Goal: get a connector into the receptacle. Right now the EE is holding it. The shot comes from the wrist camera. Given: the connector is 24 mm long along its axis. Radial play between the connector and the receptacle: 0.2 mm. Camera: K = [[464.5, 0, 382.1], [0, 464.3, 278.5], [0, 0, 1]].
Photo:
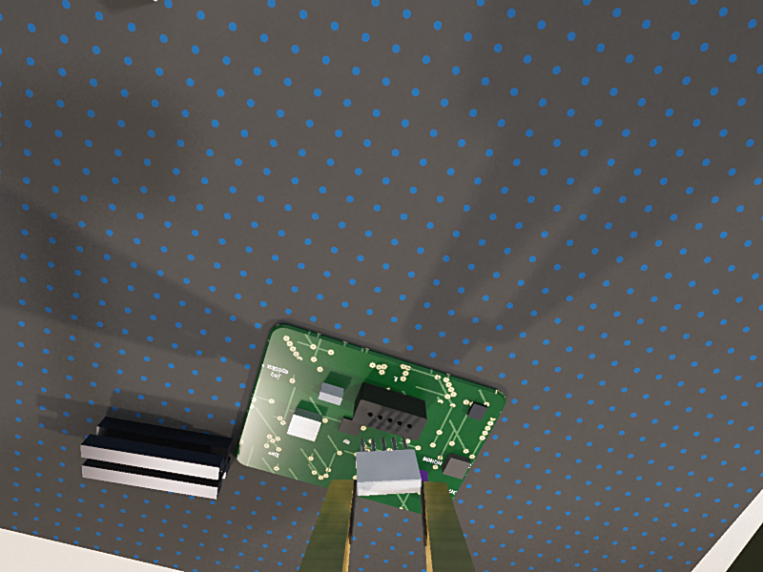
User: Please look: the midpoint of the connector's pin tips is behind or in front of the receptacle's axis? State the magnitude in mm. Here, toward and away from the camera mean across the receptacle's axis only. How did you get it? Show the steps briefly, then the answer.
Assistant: Tip at [383, 439], receptacle at [389, 420]
Gap along the axis ≈ 2.5 mm
Pushed straight in, it lands at [383, 434]
Its miss has a component of 13.6 px away from the viewer
Scale that way ≈ 2.36 px/mm
Offset = 13.6 / 2.36 = 5.8 mm
Answer: 5.8 mm behind
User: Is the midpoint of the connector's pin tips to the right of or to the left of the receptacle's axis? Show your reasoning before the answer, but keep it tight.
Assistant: Tip at [383, 439], receptacle at [389, 420]
Gap along the axis ≈ 2.5 mm
Pushed straight in, it lands at [383, 434]
Its miss has a component of 6.2 px to the left
Scale that way ≈ 2.94 px/mm
Offset = 6.2 / 2.94 = 2.1 mm
Answer: Left
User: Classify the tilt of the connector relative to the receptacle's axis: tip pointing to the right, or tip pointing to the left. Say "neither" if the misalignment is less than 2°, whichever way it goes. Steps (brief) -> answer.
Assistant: Tip at [383, 439]
20 mm back along its center line: [388, 479]
If it were straight, that would be at [381, 486]
The difference has a component of 6.5 px to the right
At about 3.37 px/mm, that's 6.5 / 3.37 = 1.9 mm
Its rear end leans asin(1.9 / 20) = 5° that way, so its tip points to the left
Answer: Left
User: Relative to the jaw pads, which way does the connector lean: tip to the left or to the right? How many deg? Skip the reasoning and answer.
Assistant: 6° left
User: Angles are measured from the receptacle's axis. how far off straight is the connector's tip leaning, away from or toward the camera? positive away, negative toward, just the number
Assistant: +7°
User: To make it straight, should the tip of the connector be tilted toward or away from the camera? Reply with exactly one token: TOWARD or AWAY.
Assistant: TOWARD
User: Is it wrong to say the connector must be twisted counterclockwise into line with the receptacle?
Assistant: Yes
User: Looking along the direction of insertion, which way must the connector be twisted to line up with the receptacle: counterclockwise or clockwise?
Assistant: clockwise
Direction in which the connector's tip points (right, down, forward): [-0.08, -0.27, 0.96]
